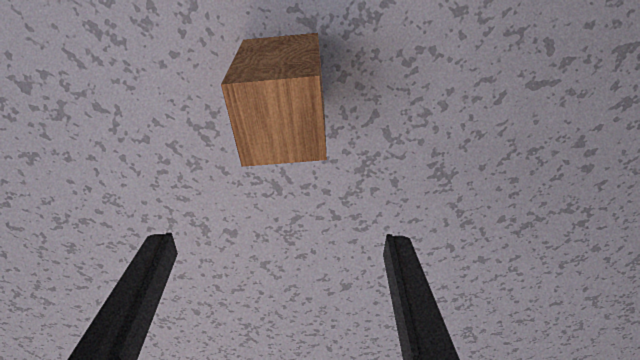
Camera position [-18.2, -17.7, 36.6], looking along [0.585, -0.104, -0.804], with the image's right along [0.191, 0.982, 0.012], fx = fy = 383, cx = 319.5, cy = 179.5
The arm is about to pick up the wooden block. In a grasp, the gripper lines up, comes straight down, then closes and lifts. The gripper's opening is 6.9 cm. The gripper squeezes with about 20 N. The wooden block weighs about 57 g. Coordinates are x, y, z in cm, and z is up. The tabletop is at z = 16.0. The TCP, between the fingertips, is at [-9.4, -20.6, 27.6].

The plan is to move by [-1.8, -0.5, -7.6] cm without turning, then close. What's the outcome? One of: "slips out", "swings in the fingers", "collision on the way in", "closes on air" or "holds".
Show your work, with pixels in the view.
Open fingertips: [197, 97] and [347, 100]
Their height above the table: 4.0 cm
Way in: clear.
The fingers overlap it by 1.9 cm from their tips.
Width at the pads: 3.9 cm
Once gripped, the pads press on it about 5° from head-on.
Weight: about 57 g
Center of mass: [282, 95], 0.3 cm horizontally from the middle of where it's gripped
The pads can hold that.
Answer: holds

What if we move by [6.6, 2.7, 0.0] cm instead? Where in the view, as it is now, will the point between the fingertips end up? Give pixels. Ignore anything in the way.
[381, 341]

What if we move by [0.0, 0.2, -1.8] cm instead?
[289, 207]

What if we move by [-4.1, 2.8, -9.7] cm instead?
[331, 23]

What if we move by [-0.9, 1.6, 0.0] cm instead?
[323, 216]
